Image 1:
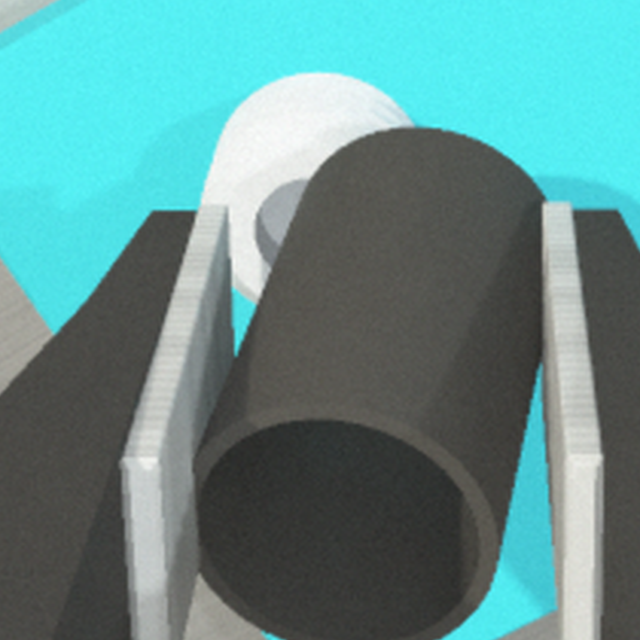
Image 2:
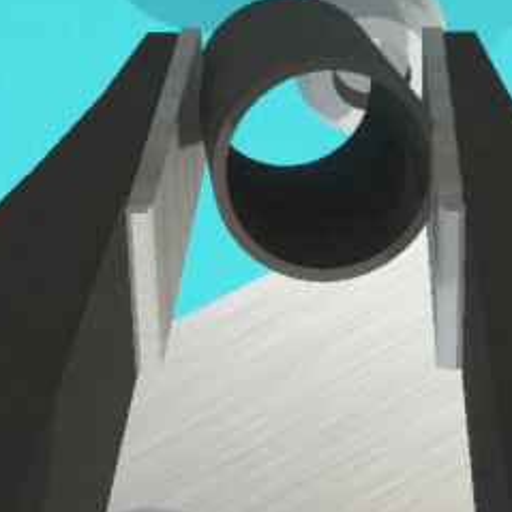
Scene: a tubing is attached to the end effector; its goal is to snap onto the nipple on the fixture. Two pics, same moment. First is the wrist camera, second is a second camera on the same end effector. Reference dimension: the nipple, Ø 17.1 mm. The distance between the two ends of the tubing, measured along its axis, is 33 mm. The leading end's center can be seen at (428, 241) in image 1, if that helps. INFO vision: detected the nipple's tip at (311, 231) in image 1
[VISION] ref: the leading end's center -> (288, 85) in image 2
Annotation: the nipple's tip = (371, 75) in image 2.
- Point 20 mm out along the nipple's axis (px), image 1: (291, 344)
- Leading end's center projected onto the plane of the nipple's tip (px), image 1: (428, 229)
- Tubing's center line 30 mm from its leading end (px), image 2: (323, 160)
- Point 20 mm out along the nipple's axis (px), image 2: (372, 157)
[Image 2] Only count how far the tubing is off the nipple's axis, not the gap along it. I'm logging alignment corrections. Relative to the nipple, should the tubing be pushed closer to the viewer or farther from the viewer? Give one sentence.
It should be pushed closer to the viewer.
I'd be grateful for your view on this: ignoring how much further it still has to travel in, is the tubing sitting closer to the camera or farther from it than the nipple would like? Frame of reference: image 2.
farther
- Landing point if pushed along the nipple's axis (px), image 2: (289, 76)
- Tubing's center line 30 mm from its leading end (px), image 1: (348, 499)
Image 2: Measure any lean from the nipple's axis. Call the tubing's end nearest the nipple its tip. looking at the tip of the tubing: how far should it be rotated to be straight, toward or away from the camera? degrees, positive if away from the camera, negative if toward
-11°
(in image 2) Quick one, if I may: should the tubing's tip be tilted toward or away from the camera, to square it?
Toward
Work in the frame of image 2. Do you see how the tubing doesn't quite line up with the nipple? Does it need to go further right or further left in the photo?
It needs to go further right.
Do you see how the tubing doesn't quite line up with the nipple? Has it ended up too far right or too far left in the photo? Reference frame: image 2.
It's ended up too far left.
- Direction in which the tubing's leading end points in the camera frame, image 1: [0.14, -0.50, 0.86]
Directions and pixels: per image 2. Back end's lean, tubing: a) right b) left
a
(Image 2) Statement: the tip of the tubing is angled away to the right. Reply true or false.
false
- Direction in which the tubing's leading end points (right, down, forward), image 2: [-0.16, -0.16, 0.97]
